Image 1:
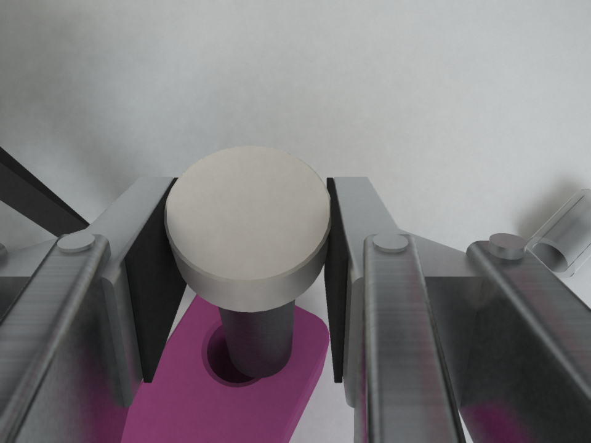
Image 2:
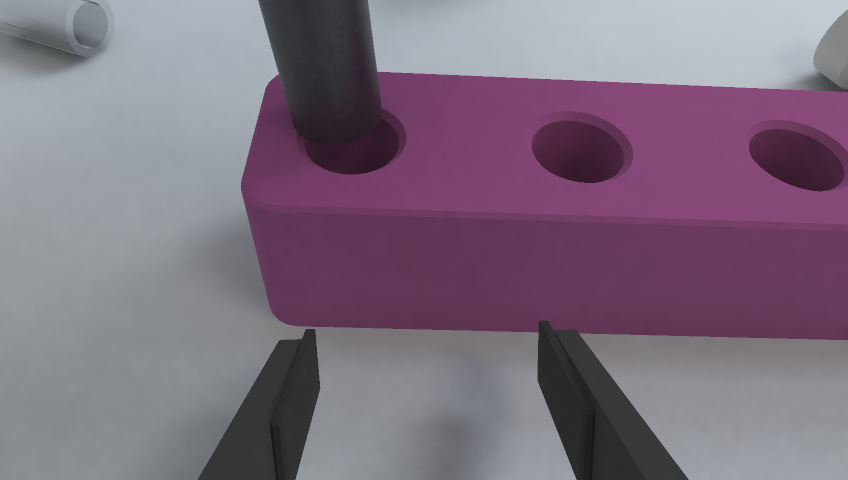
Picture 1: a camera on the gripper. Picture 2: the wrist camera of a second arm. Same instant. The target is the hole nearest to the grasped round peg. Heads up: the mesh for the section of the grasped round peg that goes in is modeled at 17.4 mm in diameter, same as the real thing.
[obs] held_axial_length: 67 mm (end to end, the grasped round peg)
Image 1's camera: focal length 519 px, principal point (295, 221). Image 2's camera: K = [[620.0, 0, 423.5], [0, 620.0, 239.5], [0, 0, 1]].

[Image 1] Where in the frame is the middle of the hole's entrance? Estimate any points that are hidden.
(238, 348)

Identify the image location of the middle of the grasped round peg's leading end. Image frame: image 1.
(260, 346)

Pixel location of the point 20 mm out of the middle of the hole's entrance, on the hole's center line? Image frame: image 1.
(230, 329)

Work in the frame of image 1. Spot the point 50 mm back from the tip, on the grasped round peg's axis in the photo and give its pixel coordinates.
(253, 257)

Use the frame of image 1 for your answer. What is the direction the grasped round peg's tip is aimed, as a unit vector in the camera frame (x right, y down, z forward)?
[-0.03, 0.55, 0.84]

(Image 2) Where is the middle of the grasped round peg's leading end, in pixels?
(337, 113)

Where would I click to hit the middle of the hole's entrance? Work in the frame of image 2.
(351, 136)

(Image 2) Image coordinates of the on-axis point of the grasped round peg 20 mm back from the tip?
(318, 19)

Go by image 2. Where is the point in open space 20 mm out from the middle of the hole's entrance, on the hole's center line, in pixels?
(347, 42)

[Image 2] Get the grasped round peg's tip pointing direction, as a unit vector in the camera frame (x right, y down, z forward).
[0.05, 0.62, 0.78]

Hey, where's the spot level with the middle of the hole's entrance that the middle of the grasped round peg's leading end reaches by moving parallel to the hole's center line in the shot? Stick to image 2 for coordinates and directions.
(337, 117)

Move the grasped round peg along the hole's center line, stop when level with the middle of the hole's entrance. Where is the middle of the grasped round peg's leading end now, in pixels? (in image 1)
(260, 347)

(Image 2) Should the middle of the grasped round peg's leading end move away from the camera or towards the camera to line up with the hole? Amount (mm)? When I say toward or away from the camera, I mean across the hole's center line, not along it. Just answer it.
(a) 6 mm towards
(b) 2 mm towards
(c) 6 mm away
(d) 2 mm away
a

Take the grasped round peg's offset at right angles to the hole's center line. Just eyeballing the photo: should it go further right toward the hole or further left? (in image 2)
It should go further right.

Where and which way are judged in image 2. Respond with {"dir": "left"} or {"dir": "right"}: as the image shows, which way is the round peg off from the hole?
{"dir": "left"}

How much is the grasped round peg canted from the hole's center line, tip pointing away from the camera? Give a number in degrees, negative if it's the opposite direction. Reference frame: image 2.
1

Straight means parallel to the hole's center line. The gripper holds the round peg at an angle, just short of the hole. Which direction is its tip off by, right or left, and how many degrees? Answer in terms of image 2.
Right, 6 degrees

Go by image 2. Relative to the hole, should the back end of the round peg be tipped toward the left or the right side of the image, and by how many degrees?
Toward the right side, 6 degrees

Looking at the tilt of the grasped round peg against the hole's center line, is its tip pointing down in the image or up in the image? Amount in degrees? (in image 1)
Down, 6°

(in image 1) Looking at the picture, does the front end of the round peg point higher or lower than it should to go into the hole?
lower
